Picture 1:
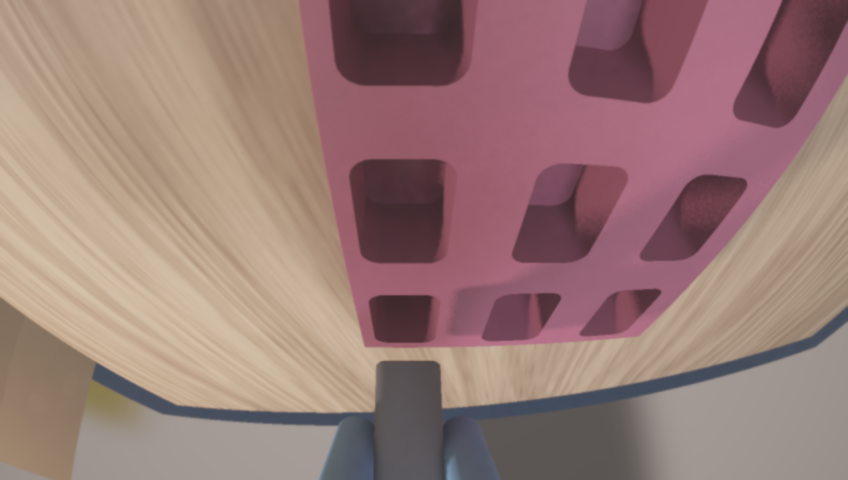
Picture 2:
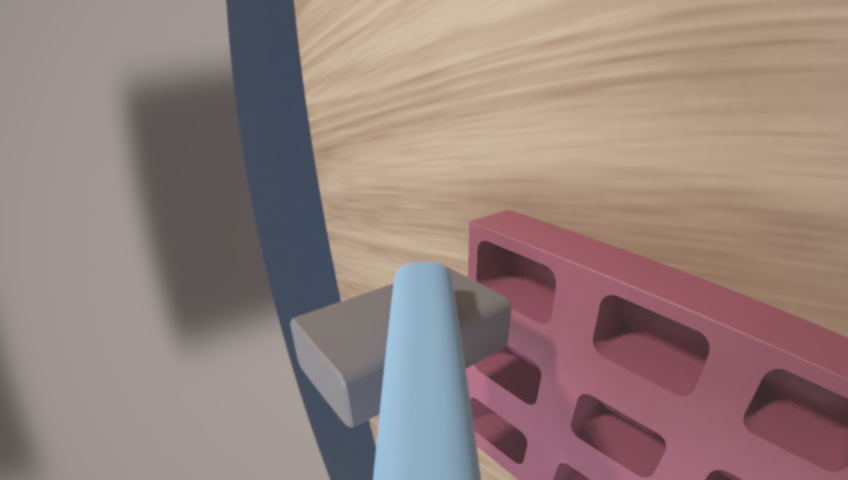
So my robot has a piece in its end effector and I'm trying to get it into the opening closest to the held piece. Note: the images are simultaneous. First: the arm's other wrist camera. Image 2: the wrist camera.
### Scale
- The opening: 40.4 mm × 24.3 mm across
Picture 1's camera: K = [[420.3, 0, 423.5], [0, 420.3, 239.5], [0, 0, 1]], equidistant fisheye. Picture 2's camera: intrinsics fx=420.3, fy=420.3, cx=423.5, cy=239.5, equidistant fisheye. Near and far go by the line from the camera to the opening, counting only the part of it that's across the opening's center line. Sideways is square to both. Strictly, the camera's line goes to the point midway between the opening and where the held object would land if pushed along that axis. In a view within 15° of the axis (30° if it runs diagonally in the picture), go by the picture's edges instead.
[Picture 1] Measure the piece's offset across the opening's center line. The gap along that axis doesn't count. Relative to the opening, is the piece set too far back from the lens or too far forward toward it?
Too far forward toward the lens, 1.2 mm.
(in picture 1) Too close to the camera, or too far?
Too close.
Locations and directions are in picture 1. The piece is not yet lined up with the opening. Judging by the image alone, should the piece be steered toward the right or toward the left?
Toward the left
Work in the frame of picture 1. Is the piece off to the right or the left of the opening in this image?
The right
